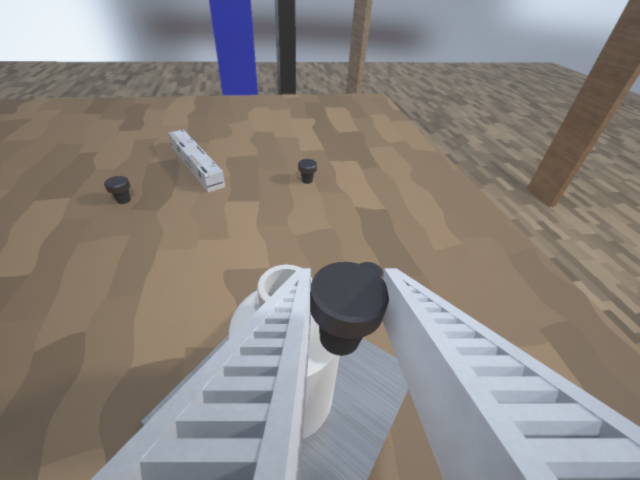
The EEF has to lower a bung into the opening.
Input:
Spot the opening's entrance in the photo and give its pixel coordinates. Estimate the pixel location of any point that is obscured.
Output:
(285, 284)

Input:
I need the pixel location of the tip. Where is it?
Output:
(339, 337)

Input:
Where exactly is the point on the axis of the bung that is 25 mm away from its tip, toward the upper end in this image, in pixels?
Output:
(350, 288)

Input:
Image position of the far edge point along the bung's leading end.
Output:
(338, 320)

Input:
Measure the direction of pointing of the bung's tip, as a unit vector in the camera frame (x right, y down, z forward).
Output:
[-0.09, 0.77, 0.63]

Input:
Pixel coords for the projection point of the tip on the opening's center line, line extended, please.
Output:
(285, 279)

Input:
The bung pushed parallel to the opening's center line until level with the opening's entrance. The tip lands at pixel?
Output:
(338, 341)

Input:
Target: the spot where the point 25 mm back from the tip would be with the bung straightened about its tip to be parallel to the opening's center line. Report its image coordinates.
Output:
(346, 290)

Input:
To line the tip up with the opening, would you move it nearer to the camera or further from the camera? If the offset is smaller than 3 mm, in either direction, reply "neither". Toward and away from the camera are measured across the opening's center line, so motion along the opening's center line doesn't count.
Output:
further

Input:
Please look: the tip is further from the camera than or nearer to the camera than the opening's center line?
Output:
nearer

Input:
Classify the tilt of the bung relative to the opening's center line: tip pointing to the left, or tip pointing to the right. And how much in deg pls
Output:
left, 2.5 deg

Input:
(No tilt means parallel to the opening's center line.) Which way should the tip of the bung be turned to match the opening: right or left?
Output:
Right

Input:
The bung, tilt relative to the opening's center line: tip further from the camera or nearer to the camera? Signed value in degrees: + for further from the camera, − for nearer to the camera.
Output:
-1.8

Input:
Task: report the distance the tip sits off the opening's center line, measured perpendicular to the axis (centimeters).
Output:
3.2 cm
